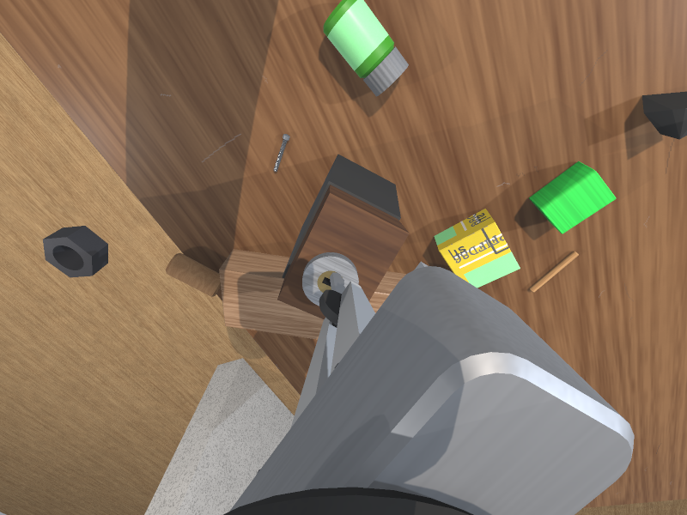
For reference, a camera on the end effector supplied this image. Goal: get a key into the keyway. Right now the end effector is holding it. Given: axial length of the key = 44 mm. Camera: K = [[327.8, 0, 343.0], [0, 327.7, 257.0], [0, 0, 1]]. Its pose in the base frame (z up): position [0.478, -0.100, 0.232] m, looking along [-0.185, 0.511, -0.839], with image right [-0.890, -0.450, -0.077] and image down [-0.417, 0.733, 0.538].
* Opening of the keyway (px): x=330, y=282
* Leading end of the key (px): x=336, y=275
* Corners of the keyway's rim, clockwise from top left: x=324, y=276, x=339, y=283, x=336, y=289, x=321, y=282
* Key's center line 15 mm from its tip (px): x=339, y=289
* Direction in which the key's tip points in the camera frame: [-0.10, -0.37, 0.92]
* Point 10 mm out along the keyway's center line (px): x=330, y=291
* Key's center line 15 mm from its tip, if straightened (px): x=337, y=288
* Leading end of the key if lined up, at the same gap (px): x=330, y=283
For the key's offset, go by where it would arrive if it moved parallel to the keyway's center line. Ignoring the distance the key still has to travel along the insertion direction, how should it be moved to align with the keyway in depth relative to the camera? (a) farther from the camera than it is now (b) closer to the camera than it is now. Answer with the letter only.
a
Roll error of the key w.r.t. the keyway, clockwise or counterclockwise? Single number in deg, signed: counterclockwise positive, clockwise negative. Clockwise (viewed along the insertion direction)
-5
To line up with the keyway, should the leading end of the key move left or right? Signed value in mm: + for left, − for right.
+3
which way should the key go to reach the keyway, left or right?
left
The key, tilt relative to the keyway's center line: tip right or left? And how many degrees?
3° left
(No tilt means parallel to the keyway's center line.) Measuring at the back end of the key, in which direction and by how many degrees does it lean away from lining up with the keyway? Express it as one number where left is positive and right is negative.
-3°
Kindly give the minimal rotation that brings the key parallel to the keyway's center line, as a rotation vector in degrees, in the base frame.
[0, 4, 1]
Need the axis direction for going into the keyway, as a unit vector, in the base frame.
[0.00, 0.25, -0.97]
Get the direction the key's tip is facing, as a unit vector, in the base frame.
[0.07, 0.24, -0.97]
